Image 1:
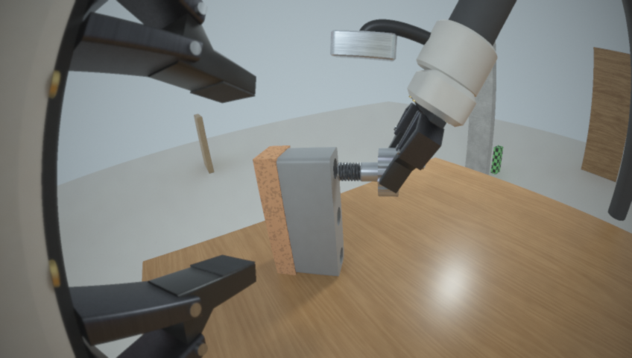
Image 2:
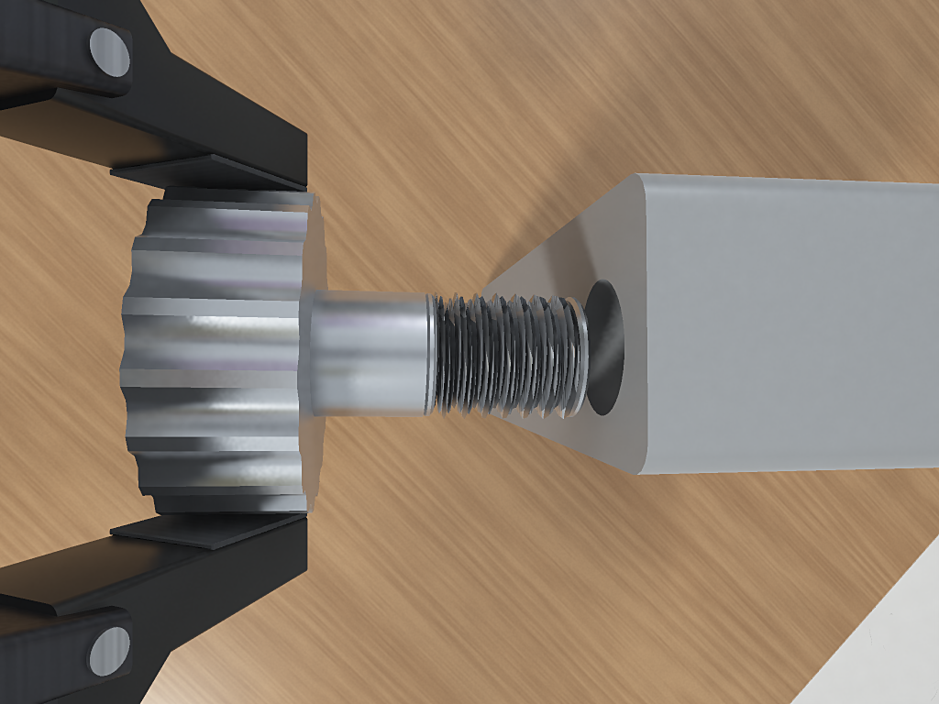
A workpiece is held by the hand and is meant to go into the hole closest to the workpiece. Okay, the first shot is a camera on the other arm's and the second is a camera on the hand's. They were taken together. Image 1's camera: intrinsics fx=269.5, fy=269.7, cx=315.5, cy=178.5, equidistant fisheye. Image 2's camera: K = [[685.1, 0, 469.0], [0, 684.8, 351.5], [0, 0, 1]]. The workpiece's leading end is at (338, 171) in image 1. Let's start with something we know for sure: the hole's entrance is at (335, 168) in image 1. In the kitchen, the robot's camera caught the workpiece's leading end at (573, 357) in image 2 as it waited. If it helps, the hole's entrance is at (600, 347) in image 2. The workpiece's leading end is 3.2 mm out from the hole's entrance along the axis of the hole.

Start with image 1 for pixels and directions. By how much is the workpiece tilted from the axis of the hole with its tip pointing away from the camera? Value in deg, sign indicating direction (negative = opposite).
1

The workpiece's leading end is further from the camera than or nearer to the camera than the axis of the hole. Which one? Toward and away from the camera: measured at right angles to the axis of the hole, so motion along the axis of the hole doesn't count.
further

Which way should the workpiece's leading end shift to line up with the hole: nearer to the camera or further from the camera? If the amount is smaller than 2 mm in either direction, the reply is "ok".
nearer

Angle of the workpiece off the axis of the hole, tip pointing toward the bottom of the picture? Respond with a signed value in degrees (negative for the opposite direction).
0

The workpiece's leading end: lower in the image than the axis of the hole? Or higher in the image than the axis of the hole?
lower

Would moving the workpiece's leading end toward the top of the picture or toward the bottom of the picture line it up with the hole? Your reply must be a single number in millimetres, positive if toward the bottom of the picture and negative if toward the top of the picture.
-3.0
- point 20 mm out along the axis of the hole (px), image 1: (355, 168)
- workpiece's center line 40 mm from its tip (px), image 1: (378, 172)
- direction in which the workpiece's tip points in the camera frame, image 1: [-0.96, -0.02, 0.28]
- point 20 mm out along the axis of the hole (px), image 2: (473, 347)
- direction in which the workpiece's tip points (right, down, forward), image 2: [0.99, 0.02, 0.13]
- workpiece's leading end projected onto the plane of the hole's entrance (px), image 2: (593, 357)
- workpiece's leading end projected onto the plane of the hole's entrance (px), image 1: (335, 171)
